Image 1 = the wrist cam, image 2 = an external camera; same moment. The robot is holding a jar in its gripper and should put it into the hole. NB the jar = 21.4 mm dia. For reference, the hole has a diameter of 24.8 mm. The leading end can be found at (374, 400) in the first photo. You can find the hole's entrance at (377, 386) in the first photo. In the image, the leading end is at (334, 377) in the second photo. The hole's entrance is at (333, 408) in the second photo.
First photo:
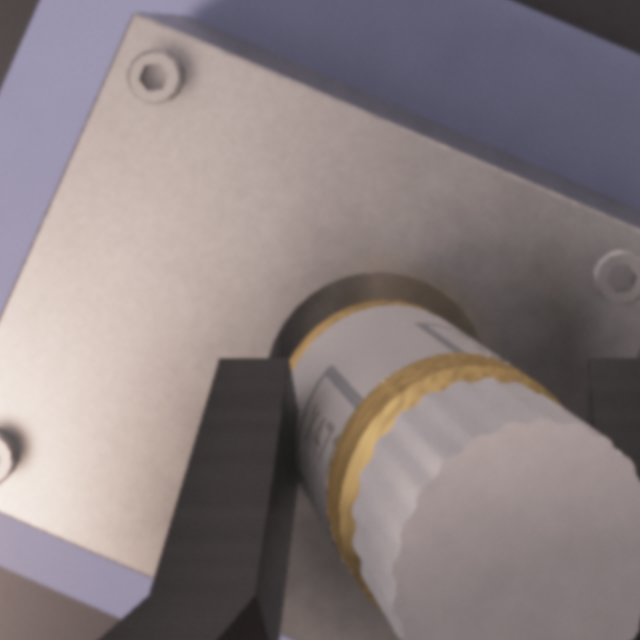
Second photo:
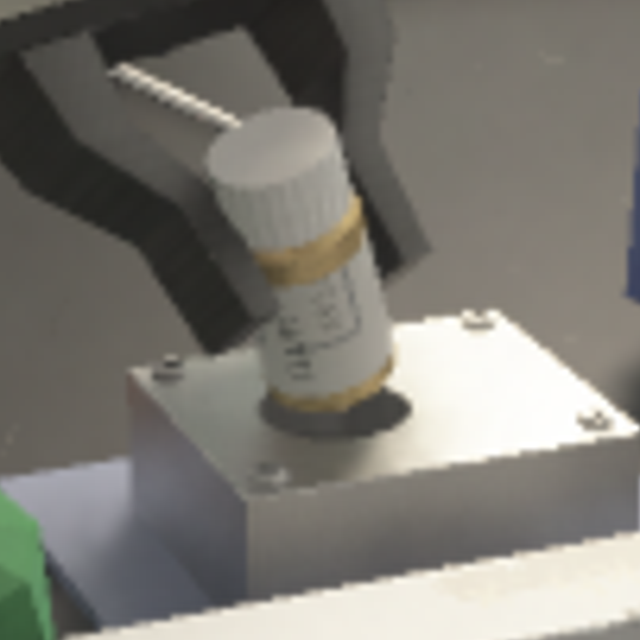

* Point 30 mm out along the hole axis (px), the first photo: (347, 484)
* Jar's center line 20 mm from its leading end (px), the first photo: (428, 457)
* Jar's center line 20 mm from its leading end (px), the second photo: (306, 278)
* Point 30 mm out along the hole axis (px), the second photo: (335, 233)
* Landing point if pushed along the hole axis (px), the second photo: (333, 409)
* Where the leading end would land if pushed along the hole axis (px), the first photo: (378, 385)

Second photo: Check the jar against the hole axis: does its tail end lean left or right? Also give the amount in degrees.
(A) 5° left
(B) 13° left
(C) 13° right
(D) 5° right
B

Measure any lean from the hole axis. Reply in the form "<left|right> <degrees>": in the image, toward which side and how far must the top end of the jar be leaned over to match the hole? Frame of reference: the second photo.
right 13

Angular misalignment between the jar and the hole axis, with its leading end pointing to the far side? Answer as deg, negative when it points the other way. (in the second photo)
+15

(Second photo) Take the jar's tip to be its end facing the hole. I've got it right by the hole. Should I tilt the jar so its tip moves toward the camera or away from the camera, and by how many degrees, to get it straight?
Tip toward the camera, 15°

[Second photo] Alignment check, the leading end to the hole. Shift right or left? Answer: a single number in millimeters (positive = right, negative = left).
0

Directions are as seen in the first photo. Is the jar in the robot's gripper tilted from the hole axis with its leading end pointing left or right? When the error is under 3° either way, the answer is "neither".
Left
